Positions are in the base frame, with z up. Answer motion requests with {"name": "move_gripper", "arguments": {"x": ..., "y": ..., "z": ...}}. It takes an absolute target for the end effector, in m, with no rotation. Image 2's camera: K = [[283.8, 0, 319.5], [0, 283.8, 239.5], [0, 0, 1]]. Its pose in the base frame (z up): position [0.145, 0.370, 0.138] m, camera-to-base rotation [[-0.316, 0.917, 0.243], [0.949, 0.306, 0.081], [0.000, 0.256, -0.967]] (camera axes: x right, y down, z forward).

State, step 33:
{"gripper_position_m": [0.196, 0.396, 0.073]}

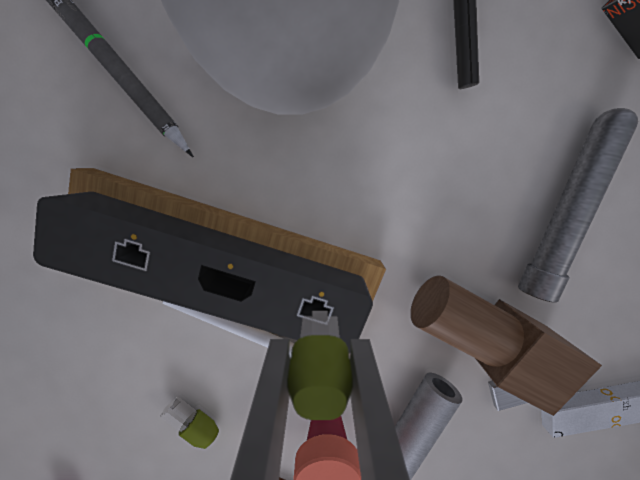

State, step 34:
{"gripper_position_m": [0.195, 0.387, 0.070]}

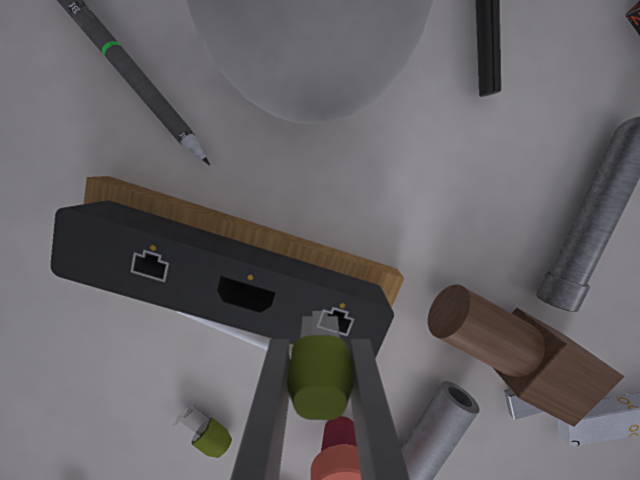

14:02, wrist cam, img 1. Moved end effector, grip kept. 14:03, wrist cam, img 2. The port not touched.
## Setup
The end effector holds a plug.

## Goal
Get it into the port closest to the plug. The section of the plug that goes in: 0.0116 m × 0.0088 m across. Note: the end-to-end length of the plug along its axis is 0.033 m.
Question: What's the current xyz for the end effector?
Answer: [0.195, 0.387, 0.070]
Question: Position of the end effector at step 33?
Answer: [0.196, 0.396, 0.073]
